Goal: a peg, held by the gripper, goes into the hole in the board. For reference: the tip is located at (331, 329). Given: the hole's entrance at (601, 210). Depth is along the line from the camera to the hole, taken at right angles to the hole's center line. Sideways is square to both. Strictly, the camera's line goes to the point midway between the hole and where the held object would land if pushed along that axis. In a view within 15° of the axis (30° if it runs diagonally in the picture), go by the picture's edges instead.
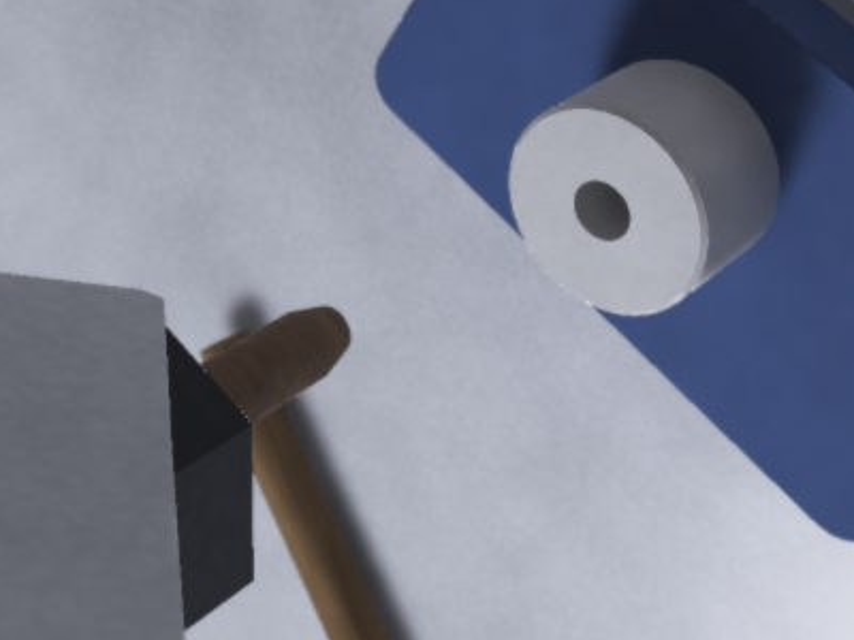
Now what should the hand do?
Shift the peg 3 mm toward the bottom of the picture and 3 mm further from the camera. Then slide it straight in.
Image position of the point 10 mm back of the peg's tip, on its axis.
(224, 394)
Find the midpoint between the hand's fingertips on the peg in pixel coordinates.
(40, 457)
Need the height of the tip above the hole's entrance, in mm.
33 mm
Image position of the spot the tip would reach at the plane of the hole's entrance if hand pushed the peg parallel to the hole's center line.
(606, 158)
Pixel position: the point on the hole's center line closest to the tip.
(328, 390)
